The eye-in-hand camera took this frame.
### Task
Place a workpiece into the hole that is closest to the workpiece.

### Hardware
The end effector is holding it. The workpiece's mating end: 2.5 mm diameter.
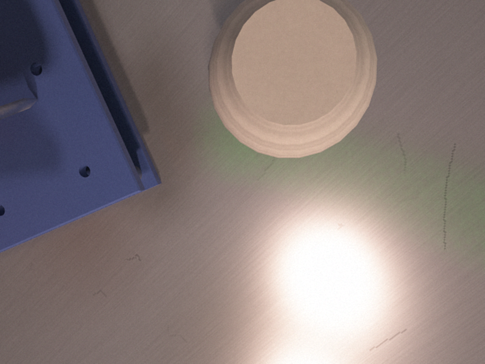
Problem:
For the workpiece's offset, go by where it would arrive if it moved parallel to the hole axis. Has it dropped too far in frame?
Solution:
Yes
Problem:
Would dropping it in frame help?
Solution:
No
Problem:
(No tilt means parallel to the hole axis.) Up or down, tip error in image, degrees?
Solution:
Up 21°
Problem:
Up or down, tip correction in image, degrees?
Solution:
Down 21°
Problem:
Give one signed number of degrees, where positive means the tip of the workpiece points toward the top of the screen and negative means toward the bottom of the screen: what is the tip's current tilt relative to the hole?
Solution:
21
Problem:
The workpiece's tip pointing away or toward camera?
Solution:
away
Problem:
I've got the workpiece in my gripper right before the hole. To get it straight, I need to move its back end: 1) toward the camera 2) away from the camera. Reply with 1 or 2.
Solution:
2
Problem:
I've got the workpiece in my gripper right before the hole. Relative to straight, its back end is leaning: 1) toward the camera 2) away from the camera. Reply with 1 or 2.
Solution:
1
